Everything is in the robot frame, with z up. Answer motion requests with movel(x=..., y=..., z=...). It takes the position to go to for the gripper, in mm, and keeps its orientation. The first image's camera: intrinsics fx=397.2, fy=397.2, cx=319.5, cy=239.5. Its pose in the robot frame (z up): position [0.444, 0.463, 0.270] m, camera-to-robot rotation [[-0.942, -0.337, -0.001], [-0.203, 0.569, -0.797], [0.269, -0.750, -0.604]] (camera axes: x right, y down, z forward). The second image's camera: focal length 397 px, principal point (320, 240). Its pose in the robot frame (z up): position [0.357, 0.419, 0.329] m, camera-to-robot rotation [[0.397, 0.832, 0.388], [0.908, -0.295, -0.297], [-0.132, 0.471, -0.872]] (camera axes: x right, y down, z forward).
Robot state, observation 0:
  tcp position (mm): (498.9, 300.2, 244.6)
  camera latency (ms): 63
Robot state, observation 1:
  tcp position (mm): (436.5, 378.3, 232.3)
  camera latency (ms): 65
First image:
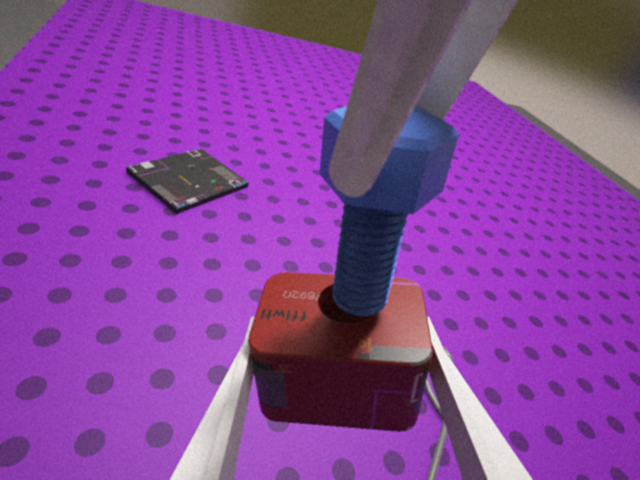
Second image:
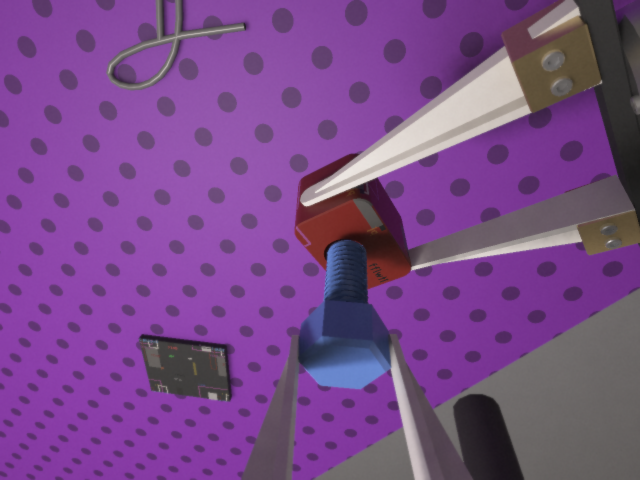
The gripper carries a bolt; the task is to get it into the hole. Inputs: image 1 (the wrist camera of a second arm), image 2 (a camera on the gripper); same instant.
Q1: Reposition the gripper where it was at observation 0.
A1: movel(x=498.9, y=300.2, z=244.6)

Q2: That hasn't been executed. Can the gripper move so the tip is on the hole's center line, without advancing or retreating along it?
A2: movel(x=440.3, y=375.8, z=231.2)

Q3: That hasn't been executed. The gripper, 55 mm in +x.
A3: movel(x=491.5, y=378.3, z=232.3)
